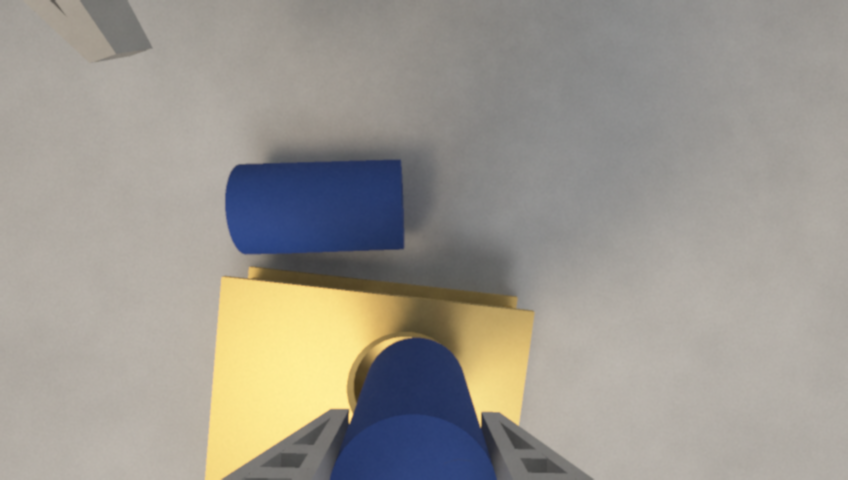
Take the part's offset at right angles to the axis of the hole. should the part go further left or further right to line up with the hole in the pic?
further left
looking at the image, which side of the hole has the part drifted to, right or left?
right
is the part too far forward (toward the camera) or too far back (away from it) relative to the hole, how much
too far forward, 4.9 mm
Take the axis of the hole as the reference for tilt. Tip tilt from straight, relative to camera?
3° away from the camera.
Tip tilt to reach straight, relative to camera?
3° toward the camera.
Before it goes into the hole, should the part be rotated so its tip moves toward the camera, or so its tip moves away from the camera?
It should be rotated so its tip moves toward the camera.
